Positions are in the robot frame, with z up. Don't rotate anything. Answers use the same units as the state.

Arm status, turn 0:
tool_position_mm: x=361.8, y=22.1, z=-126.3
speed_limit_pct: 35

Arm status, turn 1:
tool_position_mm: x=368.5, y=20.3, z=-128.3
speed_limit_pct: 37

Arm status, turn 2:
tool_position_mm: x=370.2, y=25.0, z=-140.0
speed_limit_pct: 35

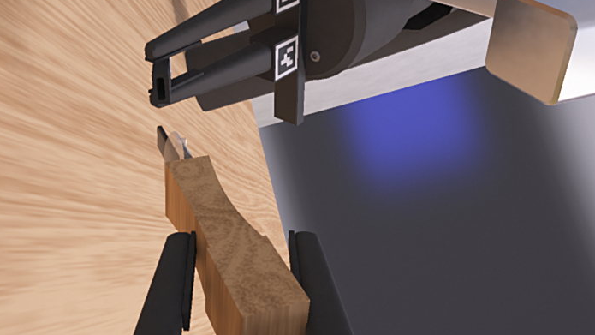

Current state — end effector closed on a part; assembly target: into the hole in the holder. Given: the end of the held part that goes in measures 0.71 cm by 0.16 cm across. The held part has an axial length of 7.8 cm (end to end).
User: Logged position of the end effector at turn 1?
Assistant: x=368.5, y=20.3, z=-128.3

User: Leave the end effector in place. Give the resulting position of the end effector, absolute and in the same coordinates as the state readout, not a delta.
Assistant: x=370.2, y=25.0, z=-140.0
